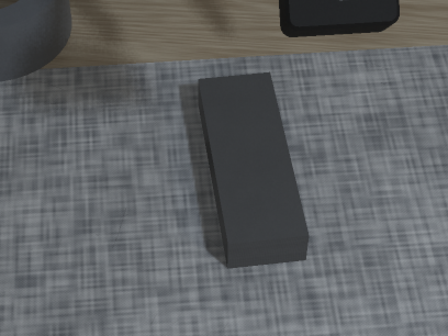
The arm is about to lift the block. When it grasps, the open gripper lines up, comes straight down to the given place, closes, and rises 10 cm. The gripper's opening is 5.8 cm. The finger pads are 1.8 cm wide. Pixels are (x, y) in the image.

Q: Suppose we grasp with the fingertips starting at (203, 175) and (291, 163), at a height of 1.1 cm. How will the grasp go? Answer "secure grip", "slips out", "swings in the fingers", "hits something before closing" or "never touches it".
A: secure grip
